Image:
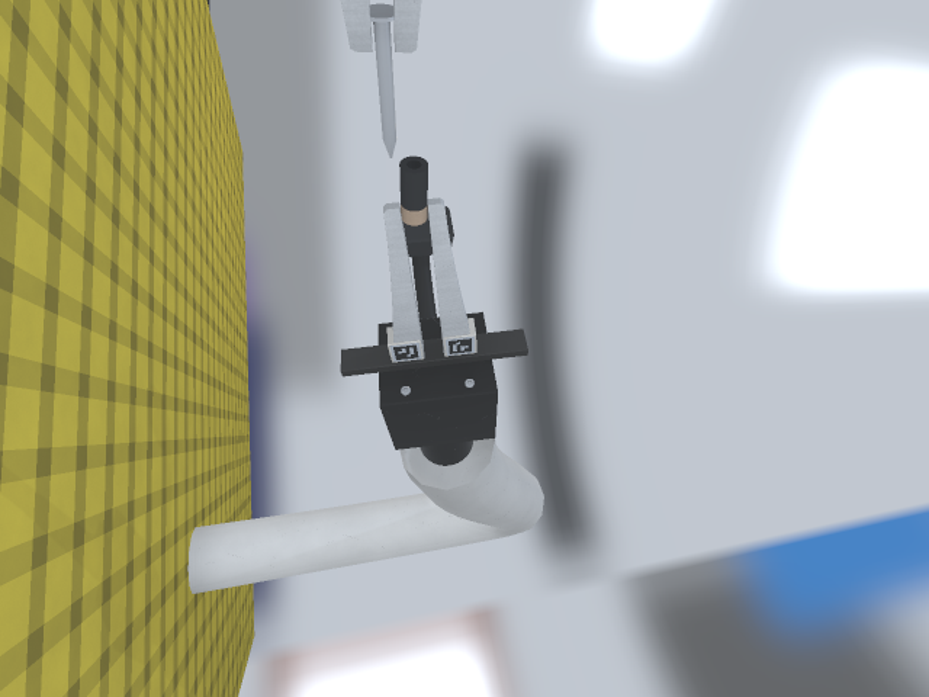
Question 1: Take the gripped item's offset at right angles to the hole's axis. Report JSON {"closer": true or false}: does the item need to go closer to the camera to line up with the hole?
{"closer": true}
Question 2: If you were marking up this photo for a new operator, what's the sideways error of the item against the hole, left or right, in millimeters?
Left, 8.0 mm
